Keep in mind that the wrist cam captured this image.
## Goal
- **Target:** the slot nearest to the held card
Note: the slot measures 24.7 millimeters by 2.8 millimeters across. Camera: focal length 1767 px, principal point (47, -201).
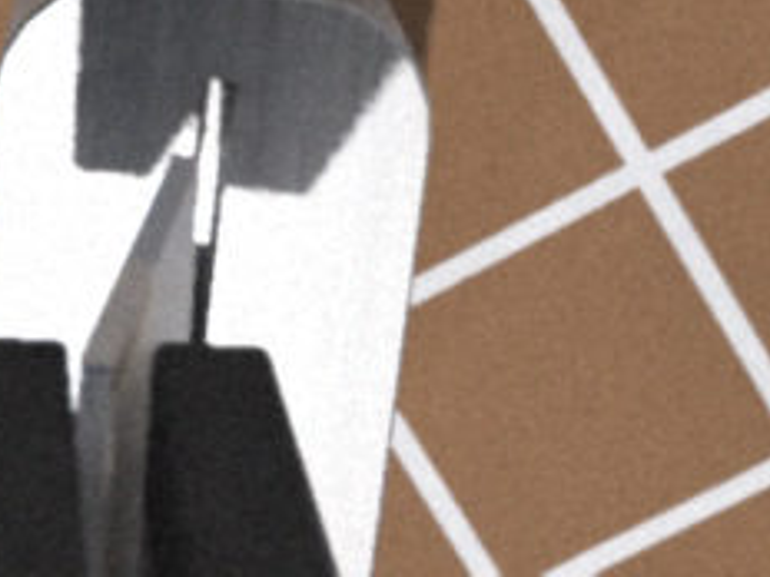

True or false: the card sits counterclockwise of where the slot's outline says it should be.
True.
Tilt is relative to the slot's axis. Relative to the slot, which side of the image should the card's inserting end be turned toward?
Left
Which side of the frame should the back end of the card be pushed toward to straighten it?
Right
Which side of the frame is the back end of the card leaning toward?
Left
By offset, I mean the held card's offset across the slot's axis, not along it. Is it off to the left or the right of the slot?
left
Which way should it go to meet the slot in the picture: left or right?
Right
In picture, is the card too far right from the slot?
No
